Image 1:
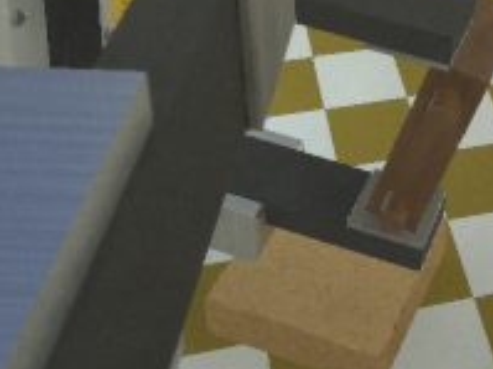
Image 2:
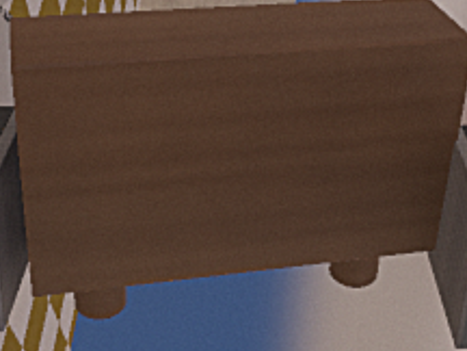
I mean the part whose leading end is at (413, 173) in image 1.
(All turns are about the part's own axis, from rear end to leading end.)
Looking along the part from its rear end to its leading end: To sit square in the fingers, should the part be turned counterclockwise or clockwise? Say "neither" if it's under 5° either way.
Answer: clockwise
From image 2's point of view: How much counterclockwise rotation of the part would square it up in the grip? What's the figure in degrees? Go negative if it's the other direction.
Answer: -14
